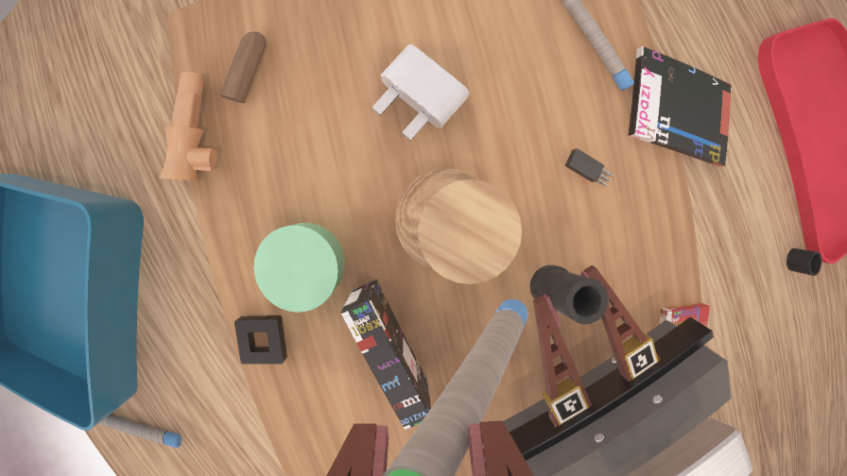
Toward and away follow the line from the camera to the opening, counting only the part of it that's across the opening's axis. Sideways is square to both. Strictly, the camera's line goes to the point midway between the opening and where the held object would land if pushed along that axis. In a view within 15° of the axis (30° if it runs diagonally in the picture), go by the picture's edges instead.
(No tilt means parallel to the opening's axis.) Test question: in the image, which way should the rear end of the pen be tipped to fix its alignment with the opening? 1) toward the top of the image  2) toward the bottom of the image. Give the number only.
1

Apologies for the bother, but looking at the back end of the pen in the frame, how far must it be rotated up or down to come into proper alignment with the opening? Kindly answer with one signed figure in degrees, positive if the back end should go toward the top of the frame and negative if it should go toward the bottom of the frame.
+19°

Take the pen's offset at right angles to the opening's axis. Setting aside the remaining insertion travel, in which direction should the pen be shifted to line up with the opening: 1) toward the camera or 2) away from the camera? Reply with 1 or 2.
2

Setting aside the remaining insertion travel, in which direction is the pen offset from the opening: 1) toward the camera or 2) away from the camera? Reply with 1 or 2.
1

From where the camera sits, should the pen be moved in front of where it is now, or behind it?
behind

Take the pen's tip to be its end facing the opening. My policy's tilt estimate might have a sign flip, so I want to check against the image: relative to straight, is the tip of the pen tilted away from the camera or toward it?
The tip is tilted away from the camera.

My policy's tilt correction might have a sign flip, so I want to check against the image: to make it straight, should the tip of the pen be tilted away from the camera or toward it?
The tip should be tilted toward the camera.

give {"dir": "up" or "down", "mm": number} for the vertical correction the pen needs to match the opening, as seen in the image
{"dir": "up", "mm": 17}
